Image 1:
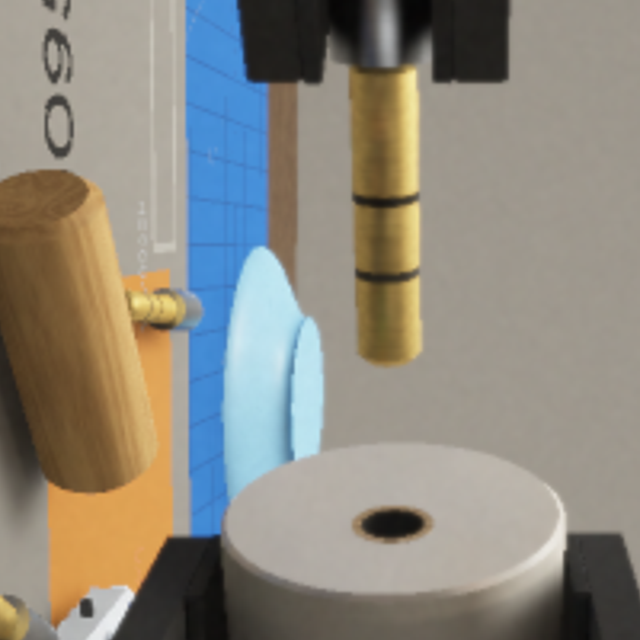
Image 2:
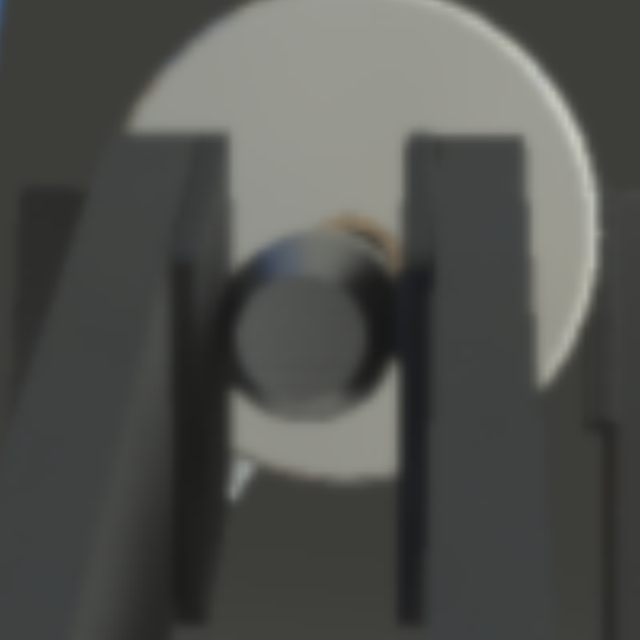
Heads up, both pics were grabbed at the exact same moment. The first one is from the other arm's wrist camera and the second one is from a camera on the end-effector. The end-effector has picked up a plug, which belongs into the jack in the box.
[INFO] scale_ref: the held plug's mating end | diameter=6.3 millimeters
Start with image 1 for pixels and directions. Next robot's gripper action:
It's lined up and straight, so guide it straight in.
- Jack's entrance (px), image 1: [392, 524]
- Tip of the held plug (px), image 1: [389, 359]
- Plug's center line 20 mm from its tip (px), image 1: [384, 164]
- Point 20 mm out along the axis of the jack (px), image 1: [388, 346]
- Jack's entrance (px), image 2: [348, 274]
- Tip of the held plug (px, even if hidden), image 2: [339, 287]
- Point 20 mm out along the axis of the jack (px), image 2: [338, 288]
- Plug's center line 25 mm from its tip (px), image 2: [324, 307]
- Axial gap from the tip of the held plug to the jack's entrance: 18.6 mm
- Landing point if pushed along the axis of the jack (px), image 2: [349, 274]
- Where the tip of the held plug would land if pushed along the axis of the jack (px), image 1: [393, 524]
